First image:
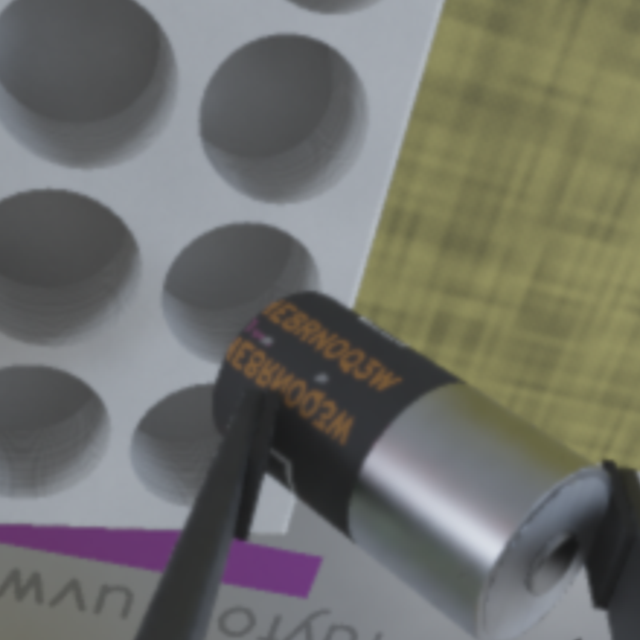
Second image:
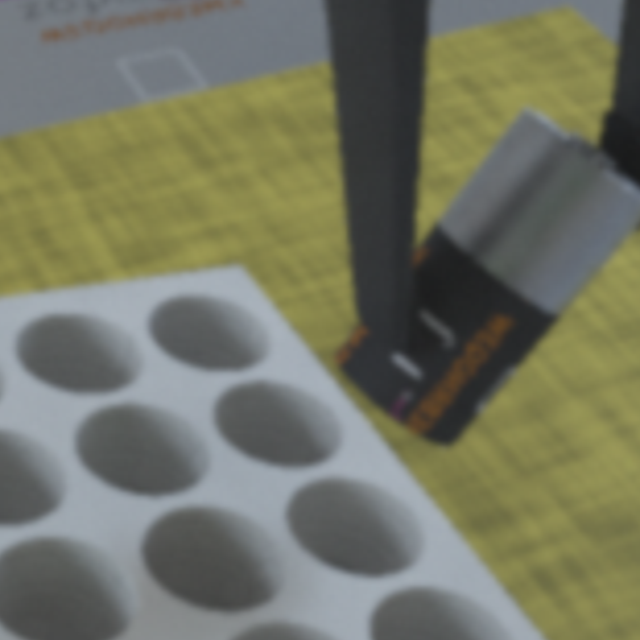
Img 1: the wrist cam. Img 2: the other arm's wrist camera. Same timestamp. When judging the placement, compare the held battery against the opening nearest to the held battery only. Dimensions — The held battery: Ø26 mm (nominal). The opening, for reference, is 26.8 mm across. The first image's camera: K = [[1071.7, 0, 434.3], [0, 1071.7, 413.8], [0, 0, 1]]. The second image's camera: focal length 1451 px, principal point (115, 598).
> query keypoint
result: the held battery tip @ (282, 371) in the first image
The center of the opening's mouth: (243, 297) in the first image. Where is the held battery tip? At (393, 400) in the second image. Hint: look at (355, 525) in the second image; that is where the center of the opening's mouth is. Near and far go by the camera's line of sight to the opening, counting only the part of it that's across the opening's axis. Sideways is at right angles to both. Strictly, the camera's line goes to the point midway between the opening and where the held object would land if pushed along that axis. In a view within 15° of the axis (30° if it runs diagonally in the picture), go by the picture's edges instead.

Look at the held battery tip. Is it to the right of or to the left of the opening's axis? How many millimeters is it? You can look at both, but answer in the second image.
Left, 1.5 mm
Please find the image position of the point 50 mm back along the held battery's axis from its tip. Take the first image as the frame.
(548, 560)
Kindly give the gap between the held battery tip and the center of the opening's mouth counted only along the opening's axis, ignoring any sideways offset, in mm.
28.6 mm
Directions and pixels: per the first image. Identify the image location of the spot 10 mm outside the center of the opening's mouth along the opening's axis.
(255, 324)
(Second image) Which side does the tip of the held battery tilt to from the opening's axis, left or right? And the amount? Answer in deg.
Left, 18°
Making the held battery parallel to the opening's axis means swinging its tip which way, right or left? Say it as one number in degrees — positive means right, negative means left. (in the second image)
18
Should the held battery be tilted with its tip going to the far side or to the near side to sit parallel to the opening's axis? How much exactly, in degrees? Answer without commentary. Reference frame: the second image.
Far side, 22°
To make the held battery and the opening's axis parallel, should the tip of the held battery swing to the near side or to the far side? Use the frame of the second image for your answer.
Far side
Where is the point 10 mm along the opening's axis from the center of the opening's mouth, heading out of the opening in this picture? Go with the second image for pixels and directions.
(370, 486)
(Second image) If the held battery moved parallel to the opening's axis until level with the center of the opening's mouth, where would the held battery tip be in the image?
(349, 518)
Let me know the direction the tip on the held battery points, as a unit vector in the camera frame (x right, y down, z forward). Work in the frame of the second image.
[-0.54, 0.72, 0.43]
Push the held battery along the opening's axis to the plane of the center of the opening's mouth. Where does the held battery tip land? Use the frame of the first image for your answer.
(245, 286)
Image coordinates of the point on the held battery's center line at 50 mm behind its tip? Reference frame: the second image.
(590, 154)
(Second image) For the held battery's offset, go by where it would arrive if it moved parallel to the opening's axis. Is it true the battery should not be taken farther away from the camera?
Yes
